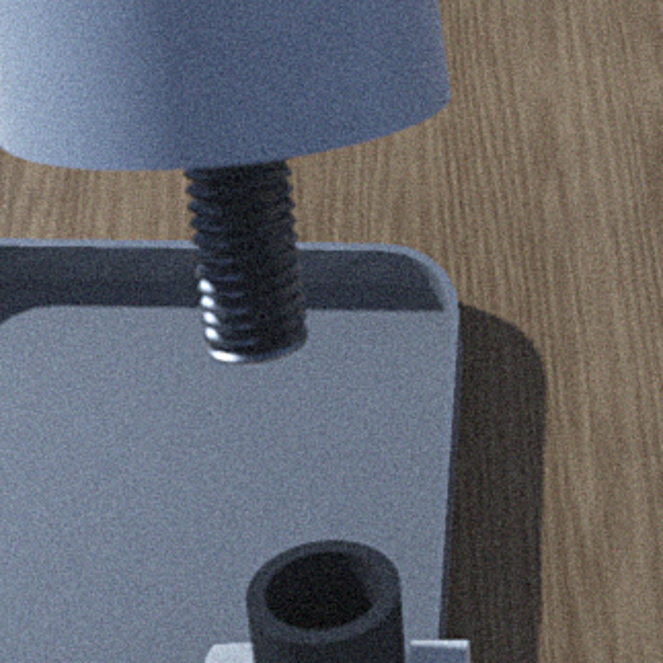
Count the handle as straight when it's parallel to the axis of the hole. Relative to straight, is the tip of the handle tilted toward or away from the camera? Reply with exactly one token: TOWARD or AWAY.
TOWARD

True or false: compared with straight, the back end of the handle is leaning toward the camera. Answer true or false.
false

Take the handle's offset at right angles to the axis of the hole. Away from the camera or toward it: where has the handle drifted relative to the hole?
Away from it

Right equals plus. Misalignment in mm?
-3.2 mm
